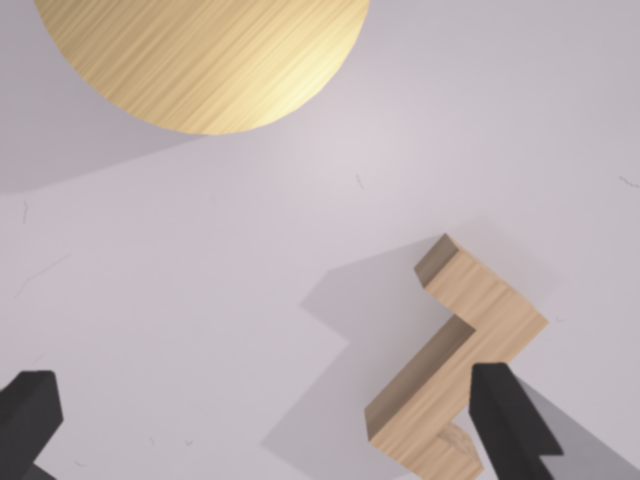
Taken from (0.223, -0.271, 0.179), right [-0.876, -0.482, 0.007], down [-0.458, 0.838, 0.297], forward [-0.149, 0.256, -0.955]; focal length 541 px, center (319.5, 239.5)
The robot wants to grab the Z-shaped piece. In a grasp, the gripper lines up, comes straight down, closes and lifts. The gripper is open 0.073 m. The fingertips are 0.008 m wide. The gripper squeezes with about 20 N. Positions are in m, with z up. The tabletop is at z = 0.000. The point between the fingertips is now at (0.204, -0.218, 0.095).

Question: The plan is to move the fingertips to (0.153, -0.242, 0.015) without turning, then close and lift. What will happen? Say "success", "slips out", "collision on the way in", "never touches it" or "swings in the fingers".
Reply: slips out

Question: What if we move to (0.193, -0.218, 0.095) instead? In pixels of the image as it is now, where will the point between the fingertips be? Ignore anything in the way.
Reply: (321, 418)

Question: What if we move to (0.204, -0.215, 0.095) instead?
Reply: (255, 407)

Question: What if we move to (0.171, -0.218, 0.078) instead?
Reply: (406, 410)
